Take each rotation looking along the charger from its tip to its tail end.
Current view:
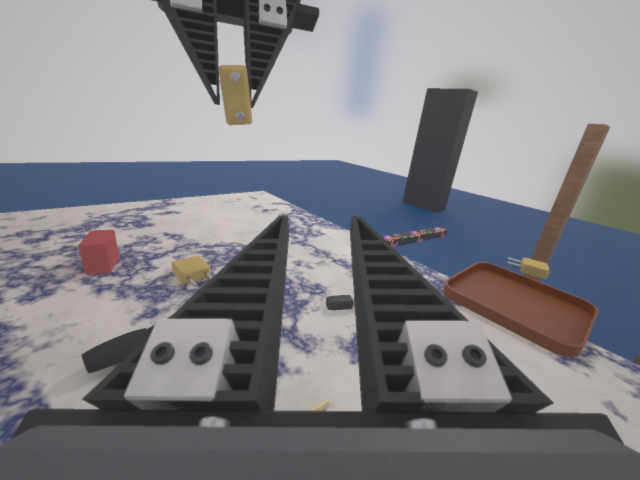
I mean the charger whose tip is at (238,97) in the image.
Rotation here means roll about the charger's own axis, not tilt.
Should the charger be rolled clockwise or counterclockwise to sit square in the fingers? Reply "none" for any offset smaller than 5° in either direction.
Clockwise

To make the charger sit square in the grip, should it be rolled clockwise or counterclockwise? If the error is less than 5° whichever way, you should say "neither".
Clockwise
